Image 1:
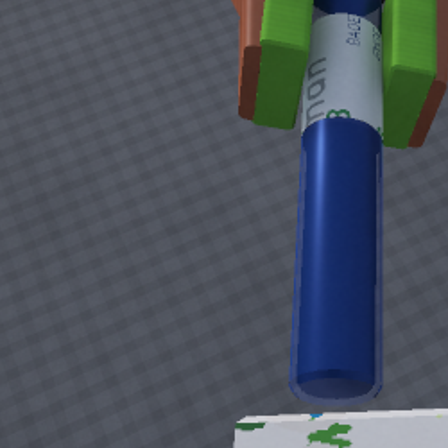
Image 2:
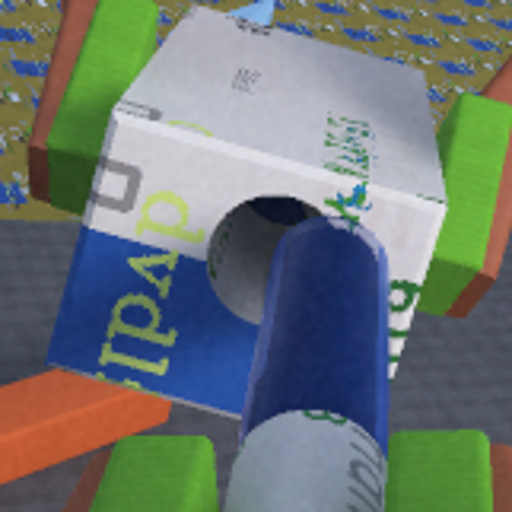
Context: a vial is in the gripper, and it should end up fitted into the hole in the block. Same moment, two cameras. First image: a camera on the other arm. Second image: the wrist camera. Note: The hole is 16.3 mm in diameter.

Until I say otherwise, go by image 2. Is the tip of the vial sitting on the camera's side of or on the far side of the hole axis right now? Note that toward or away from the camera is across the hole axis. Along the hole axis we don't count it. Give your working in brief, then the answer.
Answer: Image 2: tip at (330, 266), hole at (275, 261)
Image 1: tip at (335, 392), hole at (379, 428)
Let g be the gap along the axis, d the offset away from image 2's camera, and s the offset to the right in image 2
s ≈ 6.3 mm
In image 2 it looks -0.6 mm out along the axis: 0.33 g + 0.94 d - 0.05 s = -0.6
In image 1 it looks 5.2 mm out along the axis: 0.98 g - 0.21 d = 5.2
Solving: g = 4.9 mm, d = -2.0 mm
Final answer: camera's side

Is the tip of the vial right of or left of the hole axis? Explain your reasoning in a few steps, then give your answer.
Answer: Tip at (330, 266), hole at (275, 261)
Gap along the axis ≈ 4.8 mm
Pushed straight in, it lands at (331, 252)
Its miss has a component of 54.1 px right
Scale that way ≈ 8.53 px/mm
Offset = 54.1 / 8.53 = 6.3 mm
Final answer: right

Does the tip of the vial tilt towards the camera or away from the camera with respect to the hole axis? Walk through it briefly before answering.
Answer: If it were straight, the vial would be seen about 19° from end-on
It's seen about 24° from end-on
Its tail end leans 24 - 19 = 5° away from the camera, so its tip points towards the camera
Final answer: towards
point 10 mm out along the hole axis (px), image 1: (380, 362)
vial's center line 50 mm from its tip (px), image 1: (342, 113)
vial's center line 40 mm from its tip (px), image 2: (312, 454)
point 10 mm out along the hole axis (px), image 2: (269, 291)
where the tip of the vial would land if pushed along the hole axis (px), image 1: (335, 426)
